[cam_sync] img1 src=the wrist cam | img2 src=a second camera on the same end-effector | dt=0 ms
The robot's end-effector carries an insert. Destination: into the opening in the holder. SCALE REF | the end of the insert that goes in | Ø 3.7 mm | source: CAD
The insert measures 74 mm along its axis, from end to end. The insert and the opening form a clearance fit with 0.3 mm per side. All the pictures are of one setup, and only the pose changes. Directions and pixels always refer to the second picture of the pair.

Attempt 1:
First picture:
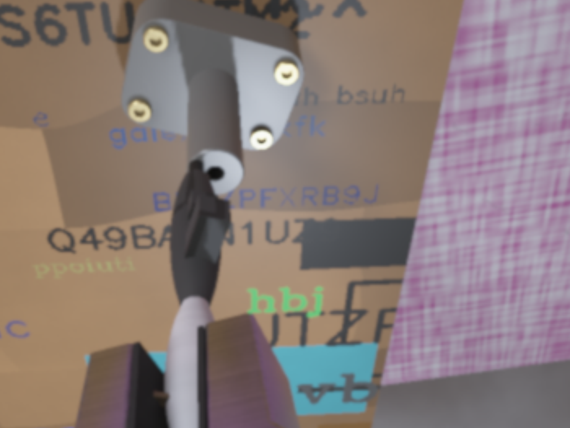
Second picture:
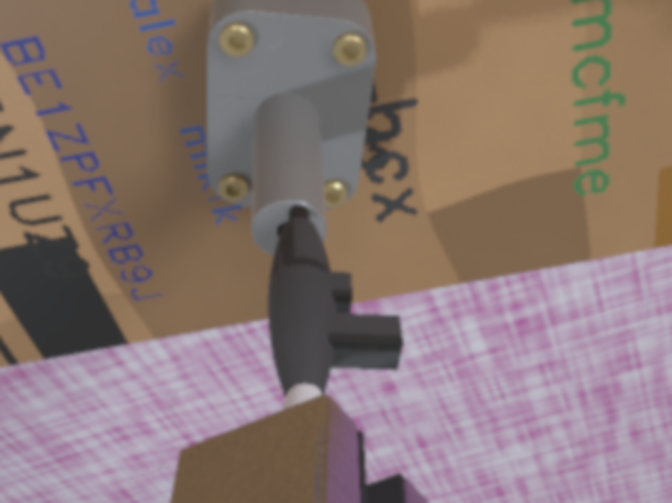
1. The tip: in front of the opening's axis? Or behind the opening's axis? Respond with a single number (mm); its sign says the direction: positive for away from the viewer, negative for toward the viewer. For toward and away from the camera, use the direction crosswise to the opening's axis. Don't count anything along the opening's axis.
-5
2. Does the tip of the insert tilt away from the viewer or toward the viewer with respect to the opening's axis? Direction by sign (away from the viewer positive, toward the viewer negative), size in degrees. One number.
0
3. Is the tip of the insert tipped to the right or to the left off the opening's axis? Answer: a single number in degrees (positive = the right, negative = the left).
0
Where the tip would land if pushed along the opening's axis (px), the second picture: x=299, y=210

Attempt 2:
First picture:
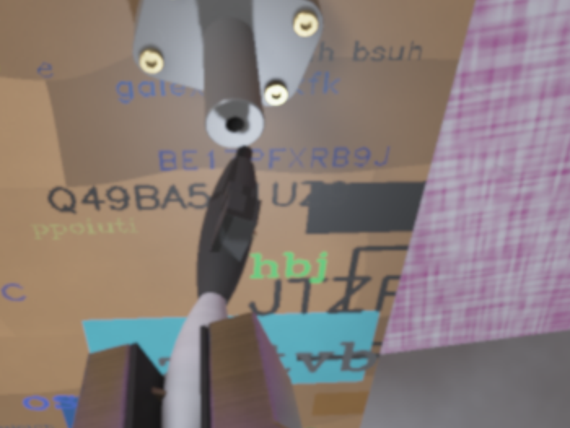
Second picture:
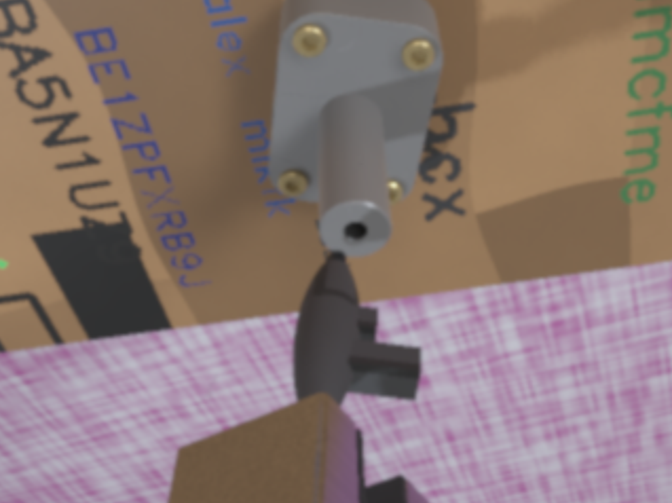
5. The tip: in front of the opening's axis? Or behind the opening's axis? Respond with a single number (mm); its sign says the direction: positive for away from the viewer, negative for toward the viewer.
3
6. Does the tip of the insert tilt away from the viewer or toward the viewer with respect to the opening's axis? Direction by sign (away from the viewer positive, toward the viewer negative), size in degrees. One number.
11
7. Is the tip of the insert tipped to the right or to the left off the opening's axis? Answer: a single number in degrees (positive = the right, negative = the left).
4
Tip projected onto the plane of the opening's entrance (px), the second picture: x=336, y=242

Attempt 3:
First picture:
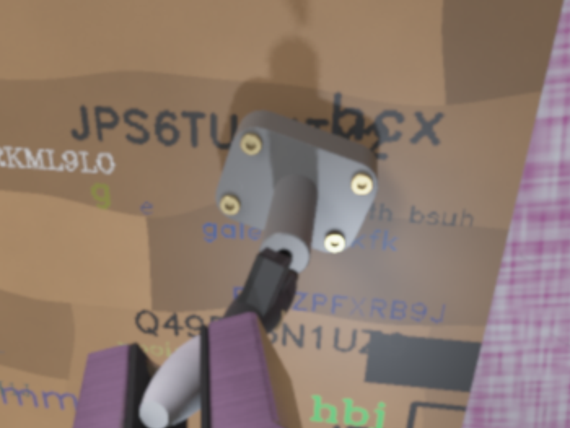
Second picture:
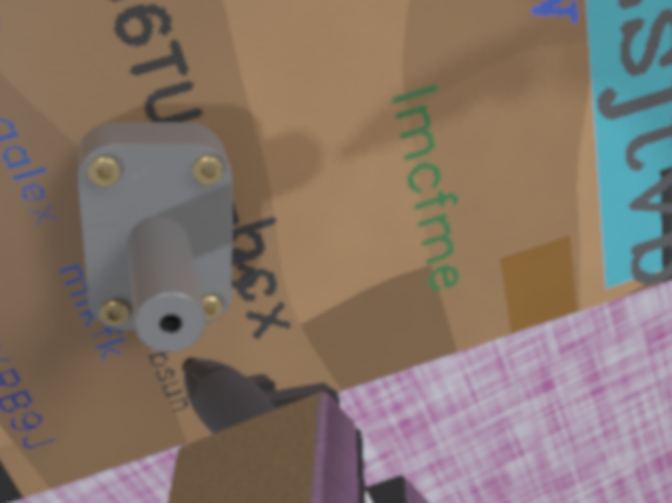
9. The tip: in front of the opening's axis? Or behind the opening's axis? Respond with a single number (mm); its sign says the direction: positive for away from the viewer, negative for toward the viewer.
3
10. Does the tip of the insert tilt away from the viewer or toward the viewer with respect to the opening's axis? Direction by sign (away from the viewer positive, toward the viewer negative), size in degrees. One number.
15
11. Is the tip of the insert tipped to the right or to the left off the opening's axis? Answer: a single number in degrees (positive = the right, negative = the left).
-13
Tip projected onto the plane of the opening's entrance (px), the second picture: x=185, y=333
